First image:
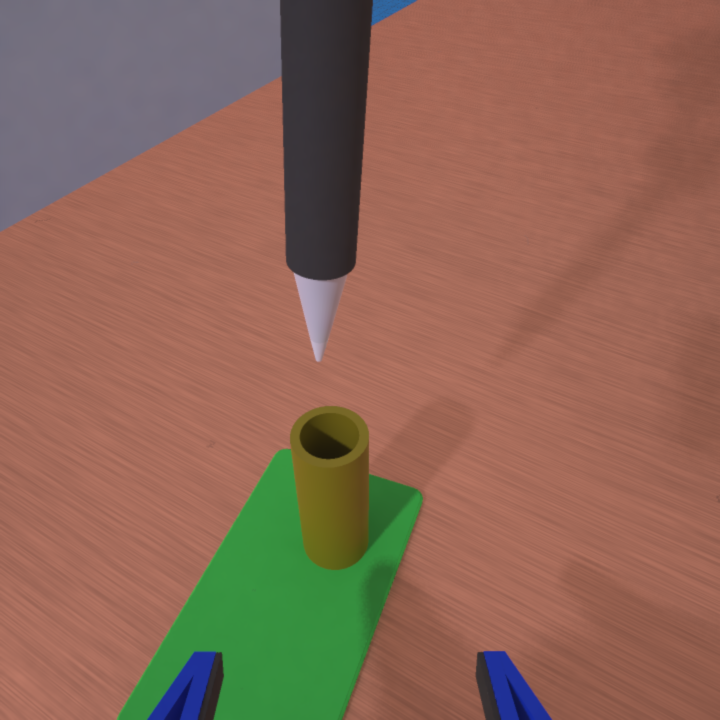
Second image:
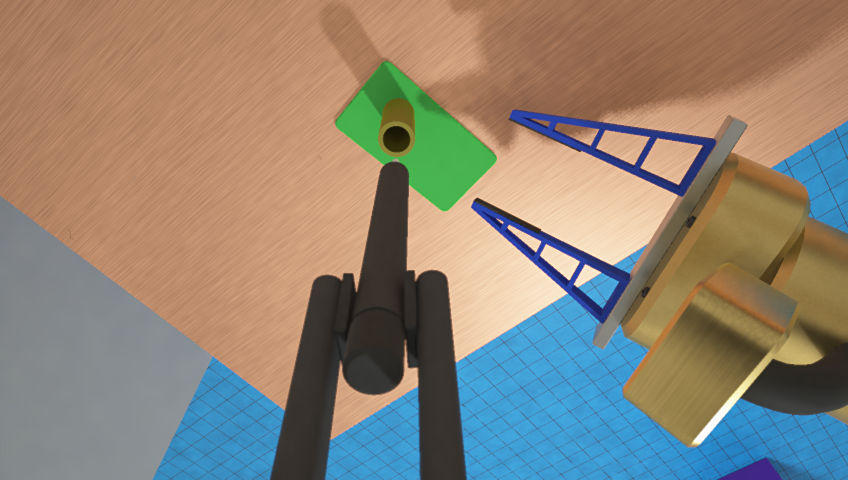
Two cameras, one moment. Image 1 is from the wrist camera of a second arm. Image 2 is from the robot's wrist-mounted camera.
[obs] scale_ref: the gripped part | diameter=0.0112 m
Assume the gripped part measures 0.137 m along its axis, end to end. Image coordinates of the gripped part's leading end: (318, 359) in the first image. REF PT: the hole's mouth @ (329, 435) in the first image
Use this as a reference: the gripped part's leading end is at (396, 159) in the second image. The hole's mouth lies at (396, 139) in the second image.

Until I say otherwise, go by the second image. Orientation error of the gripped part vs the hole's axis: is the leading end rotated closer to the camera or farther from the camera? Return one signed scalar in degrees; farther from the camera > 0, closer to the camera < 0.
4
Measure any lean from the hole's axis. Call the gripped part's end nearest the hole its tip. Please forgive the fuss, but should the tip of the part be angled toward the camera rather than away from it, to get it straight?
Yes
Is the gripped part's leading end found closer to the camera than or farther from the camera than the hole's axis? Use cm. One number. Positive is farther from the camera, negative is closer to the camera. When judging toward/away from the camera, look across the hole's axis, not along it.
0.12
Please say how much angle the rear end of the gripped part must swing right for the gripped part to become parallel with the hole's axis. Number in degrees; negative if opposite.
0
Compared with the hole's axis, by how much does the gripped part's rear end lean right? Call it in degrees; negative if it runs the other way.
0
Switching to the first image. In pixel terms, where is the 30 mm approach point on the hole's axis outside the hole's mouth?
(322, 326)
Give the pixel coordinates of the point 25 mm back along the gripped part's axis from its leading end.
(321, 242)
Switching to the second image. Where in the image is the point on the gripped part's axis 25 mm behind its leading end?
(394, 178)
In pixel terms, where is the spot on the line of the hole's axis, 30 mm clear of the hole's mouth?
(394, 163)
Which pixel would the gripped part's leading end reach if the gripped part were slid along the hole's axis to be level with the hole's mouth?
(397, 142)
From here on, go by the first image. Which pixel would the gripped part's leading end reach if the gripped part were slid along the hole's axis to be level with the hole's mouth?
(324, 438)
